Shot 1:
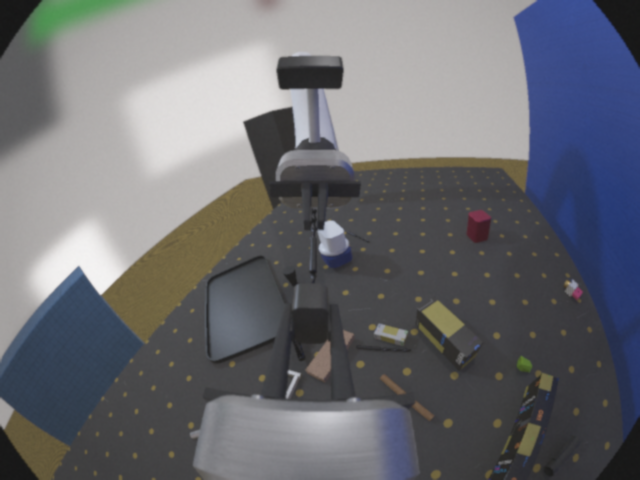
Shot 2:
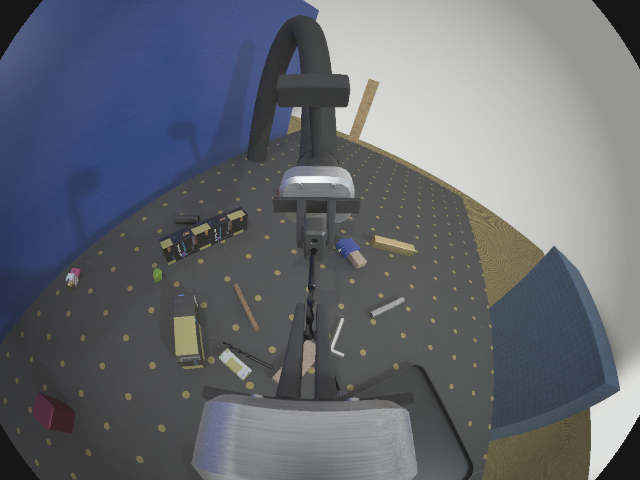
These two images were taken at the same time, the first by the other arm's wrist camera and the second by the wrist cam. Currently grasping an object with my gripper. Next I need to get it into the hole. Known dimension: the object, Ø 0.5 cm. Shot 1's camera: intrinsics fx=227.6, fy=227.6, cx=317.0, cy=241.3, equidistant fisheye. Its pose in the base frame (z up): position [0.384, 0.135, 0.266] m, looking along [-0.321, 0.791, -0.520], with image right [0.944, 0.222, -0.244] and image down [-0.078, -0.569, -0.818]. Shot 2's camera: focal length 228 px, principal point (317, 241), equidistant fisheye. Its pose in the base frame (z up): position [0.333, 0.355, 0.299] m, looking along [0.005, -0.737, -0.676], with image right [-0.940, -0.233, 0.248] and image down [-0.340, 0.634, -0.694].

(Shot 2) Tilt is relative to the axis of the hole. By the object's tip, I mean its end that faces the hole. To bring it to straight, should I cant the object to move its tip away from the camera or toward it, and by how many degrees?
Tip toward the camera, 9°

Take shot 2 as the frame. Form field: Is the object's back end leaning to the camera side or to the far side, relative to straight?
The back end leans 9° to the camera side.

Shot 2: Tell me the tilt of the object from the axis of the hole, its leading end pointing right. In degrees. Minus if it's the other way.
0

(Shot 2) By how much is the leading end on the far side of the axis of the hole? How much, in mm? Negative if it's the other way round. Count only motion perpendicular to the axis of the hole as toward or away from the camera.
0.0
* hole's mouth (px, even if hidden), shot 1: (312, 292)
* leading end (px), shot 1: (313, 272)
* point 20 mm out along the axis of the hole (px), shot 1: (313, 270)
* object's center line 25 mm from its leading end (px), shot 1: (313, 245)
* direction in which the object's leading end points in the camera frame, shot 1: [0.00, 0.68, -0.74]
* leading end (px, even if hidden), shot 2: (313, 257)
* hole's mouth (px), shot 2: (313, 241)
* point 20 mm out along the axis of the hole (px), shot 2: (313, 259)
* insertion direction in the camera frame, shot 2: [0.02, -0.68, 0.73]
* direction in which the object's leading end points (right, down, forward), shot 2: [0.01, -0.56, 0.83]
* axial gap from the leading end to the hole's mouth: 17.5 mm
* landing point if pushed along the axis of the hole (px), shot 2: (313, 241)
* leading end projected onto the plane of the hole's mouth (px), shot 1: (312, 292)
